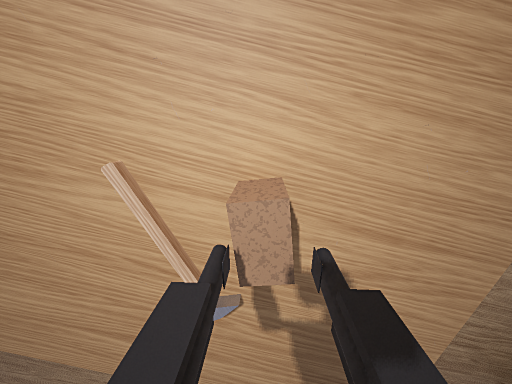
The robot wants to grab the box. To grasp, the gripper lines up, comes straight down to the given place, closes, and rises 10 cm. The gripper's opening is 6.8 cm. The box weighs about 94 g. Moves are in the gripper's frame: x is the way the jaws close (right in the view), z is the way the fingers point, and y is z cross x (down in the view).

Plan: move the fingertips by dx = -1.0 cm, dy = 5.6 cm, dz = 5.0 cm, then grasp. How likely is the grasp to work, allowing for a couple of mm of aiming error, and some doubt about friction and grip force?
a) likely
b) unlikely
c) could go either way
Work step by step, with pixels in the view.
Open fingertips: [230, 270] and [289, 272]
Their height above the table: 4.6 cm
Way in: clear.
The fingers overlap it by 3.3 cm from their tips.
They only catch its edge, so the first finger pushes it aside.
Answer: b

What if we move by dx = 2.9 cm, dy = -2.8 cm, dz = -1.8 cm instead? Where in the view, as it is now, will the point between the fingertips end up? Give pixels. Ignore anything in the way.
[314, 241]

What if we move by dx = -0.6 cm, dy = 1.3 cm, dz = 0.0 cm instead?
[263, 270]

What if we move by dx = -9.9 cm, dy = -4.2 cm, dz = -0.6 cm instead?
[140, 211]
